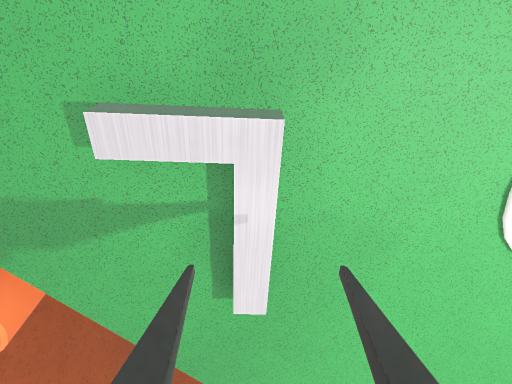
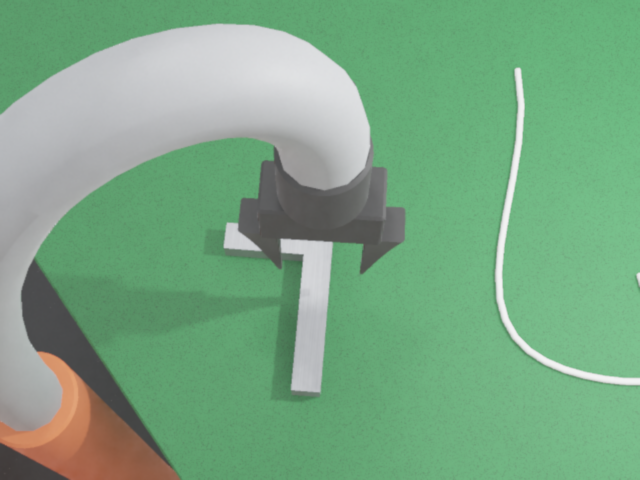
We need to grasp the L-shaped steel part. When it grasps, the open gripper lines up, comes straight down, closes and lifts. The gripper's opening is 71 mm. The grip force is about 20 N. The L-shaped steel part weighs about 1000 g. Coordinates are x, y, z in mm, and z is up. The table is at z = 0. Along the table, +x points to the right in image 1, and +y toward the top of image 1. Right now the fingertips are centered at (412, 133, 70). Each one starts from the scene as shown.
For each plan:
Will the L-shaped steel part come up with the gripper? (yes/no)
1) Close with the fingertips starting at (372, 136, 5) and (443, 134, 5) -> yes
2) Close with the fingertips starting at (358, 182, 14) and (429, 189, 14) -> no
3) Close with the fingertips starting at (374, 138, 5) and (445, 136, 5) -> yes
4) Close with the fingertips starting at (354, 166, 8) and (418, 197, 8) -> no
